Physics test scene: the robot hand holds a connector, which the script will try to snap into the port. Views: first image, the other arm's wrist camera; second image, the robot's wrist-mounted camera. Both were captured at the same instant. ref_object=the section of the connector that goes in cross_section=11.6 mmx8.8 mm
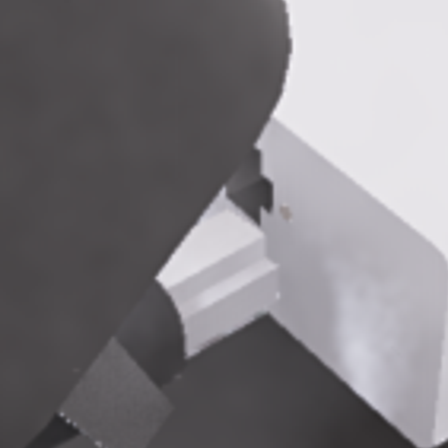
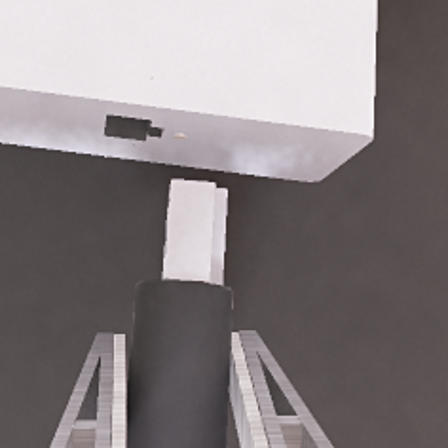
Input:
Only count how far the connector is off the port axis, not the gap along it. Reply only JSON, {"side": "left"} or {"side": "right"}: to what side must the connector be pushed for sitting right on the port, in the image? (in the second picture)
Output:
{"side": "left"}
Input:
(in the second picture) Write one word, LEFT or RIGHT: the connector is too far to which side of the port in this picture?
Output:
RIGHT
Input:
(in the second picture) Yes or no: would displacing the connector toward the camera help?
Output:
Yes
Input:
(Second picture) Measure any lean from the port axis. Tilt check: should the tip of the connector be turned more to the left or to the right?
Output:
right
